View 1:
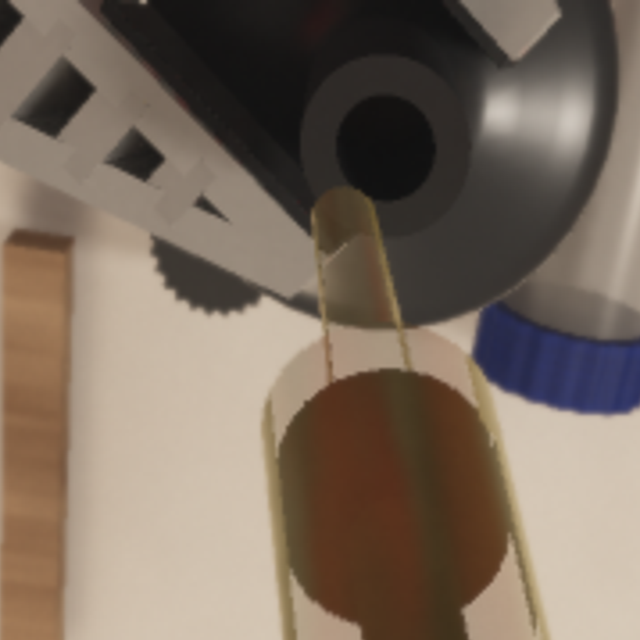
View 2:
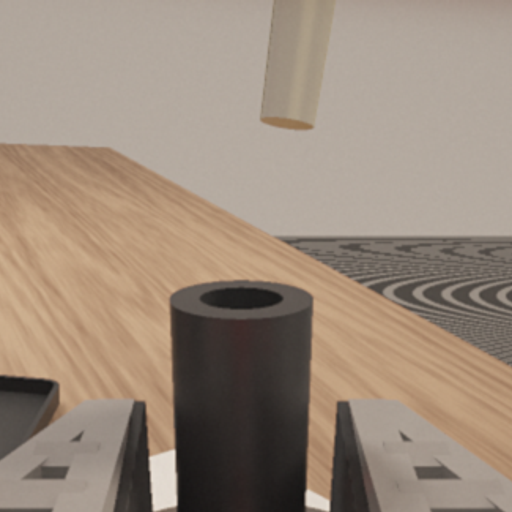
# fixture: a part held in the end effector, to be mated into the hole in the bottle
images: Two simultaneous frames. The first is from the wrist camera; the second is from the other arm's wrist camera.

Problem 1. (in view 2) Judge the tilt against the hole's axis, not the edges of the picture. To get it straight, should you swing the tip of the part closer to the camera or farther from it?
farther
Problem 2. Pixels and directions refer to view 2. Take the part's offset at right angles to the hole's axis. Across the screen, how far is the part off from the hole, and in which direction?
3.1 mm to the right
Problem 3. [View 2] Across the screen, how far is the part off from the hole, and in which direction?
3.1 mm to the right
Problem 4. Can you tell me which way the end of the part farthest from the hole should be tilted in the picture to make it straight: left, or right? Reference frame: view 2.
Left
